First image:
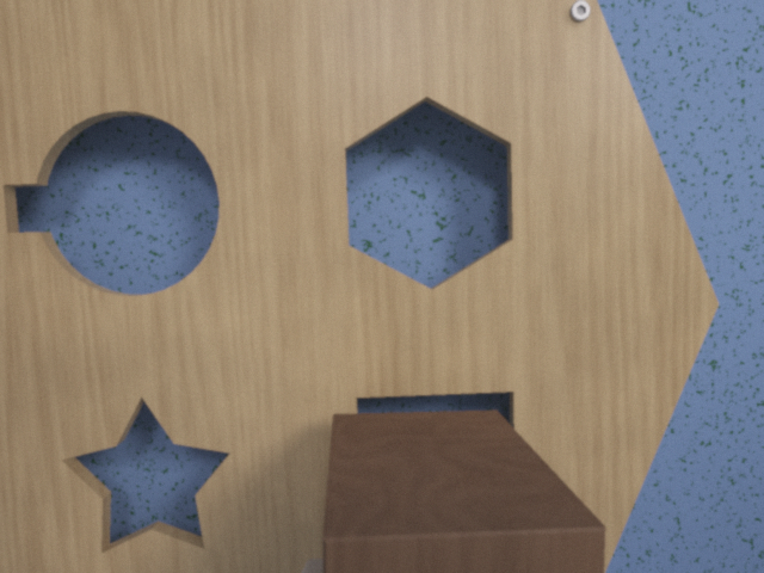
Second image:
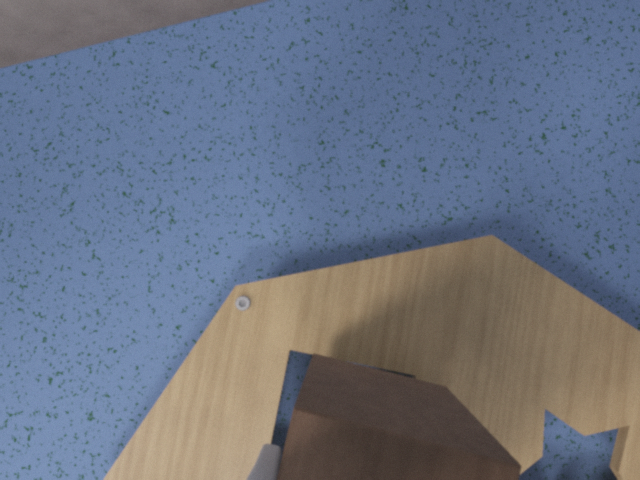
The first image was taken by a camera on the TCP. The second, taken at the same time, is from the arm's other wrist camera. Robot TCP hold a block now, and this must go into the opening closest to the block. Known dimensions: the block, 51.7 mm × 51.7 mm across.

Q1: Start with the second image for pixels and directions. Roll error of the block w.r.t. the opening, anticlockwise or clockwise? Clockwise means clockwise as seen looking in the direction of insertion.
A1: Clockwise
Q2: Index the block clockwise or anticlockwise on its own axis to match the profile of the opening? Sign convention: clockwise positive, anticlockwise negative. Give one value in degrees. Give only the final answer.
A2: -2
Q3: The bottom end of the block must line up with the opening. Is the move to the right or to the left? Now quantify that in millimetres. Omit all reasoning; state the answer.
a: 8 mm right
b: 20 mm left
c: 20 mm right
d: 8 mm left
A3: d
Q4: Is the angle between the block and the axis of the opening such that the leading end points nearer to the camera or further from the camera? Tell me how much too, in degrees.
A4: Further, 1°
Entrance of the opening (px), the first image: (437, 471)
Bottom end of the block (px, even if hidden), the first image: (415, 491)
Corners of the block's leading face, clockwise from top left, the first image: (334, 415), (494, 411), (492, 563), (335, 570)
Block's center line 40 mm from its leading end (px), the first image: (437, 570)
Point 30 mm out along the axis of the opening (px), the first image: (450, 518)
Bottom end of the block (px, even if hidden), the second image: (363, 436)
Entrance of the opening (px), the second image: (340, 427)
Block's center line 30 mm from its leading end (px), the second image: (369, 473)
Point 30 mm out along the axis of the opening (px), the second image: (344, 460)
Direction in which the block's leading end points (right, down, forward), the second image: [0.05, 0.09, 0.99]
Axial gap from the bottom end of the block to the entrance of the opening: 10 mm
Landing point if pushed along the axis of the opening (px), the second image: (361, 427)
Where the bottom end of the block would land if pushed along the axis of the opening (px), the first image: (412, 477)
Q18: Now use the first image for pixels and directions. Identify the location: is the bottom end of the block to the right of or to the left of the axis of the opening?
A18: Left
